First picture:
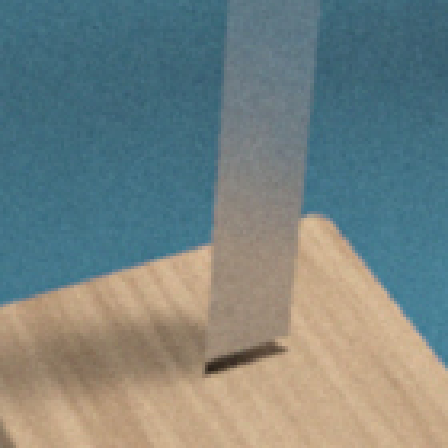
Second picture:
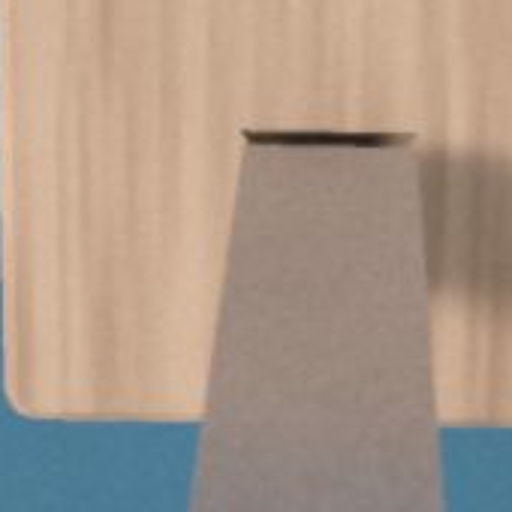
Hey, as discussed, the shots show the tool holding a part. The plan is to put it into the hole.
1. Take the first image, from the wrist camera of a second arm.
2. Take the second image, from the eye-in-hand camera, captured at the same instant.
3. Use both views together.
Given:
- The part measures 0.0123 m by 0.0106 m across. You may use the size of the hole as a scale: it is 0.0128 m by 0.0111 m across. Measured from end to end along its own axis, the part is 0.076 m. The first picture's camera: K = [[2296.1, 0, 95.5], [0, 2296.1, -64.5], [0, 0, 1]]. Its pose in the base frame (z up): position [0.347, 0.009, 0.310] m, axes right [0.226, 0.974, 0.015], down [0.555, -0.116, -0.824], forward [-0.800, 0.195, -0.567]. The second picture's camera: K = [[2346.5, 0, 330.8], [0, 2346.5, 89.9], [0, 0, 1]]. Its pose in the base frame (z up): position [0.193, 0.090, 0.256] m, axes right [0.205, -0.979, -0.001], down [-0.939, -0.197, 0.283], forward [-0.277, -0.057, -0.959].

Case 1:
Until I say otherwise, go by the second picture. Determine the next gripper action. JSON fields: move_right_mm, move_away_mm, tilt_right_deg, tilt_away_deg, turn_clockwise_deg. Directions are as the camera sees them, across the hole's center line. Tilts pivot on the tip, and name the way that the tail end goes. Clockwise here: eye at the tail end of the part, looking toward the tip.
{"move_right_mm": 0.0, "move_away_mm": -0.1, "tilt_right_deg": 1, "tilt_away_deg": 0, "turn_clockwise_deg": 0}
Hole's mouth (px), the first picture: [234, 345]
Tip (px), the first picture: [235, 330]
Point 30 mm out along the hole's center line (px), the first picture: [246, 170]
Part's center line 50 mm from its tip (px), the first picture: [258, 22]
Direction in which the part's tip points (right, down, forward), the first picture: [-0.02, 0.83, 0.56]
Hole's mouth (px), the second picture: [328, 180]
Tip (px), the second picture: [328, 193]
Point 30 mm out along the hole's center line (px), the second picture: [327, 339]
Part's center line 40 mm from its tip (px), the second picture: [320, 432]
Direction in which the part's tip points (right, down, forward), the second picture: [0.01, -0.29, 0.96]
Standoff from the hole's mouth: 2.5 mm
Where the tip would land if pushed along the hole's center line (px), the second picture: [328, 182]
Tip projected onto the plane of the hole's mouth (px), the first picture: [234, 344]
